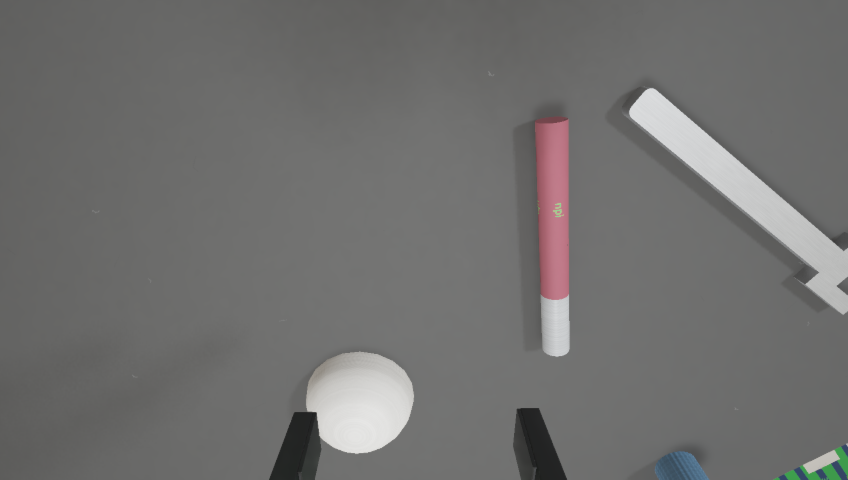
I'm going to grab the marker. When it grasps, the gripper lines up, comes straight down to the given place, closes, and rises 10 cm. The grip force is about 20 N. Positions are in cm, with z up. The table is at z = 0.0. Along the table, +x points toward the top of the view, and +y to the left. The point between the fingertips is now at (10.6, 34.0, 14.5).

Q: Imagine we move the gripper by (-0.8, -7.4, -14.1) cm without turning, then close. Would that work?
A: Yes

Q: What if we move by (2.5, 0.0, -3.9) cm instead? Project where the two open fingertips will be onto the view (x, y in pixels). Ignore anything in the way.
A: (335, 282) and (498, 280)

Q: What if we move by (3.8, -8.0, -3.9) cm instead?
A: (578, 242) and (743, 240)
